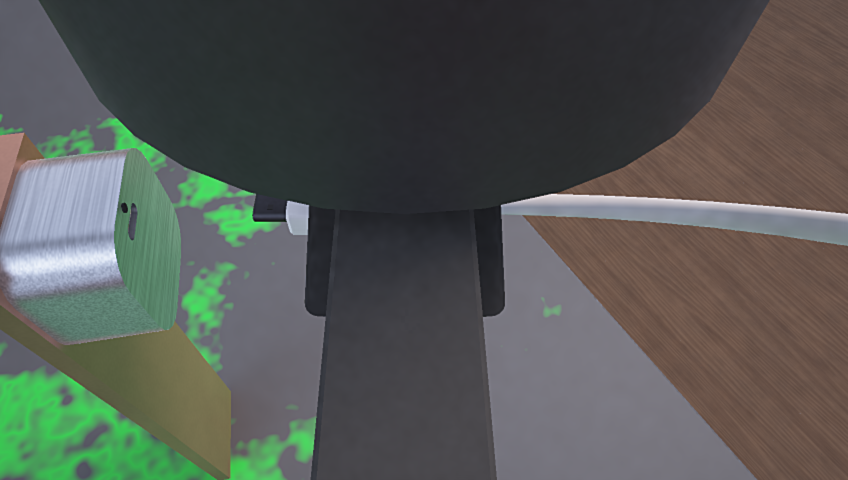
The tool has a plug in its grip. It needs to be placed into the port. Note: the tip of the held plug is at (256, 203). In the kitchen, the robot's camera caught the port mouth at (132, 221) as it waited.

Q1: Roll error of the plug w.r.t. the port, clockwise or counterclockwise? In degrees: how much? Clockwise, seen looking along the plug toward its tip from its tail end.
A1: 0°
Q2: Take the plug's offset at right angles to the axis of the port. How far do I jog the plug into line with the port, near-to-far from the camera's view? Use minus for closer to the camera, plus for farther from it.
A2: +3.7 mm
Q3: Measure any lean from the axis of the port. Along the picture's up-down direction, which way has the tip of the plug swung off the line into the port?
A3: Upward
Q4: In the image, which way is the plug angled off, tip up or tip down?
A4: Tip up
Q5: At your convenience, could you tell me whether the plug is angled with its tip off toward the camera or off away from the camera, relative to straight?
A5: Away
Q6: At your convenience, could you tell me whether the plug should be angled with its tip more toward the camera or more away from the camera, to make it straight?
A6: Toward
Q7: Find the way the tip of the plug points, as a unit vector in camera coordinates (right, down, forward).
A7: [-1.00, 0.00, 0.00]
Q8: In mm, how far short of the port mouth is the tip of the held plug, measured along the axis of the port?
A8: 24.8 mm
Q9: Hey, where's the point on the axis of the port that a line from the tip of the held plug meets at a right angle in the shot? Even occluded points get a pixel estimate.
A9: (259, 204)
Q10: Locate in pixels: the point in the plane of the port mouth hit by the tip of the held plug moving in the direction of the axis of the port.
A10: (125, 221)
